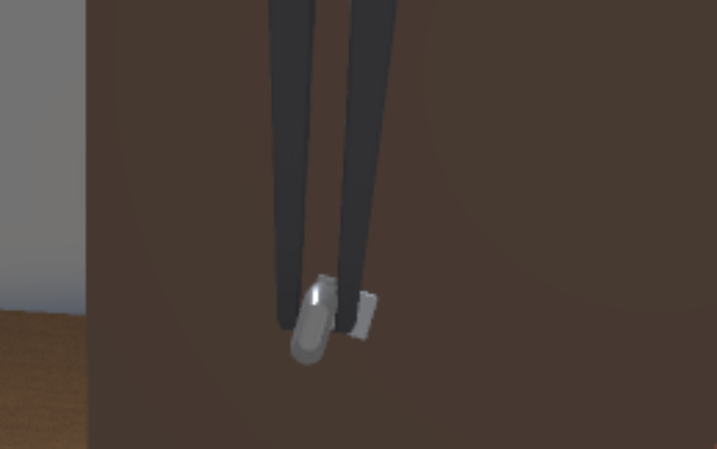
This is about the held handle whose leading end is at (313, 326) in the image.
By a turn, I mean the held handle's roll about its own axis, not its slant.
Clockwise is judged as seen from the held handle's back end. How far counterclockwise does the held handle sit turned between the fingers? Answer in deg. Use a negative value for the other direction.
+13
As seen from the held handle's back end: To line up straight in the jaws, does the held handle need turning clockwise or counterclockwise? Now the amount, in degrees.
13 degrees clockwise
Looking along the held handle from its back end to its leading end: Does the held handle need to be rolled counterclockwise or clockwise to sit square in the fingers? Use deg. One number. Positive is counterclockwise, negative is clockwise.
-13
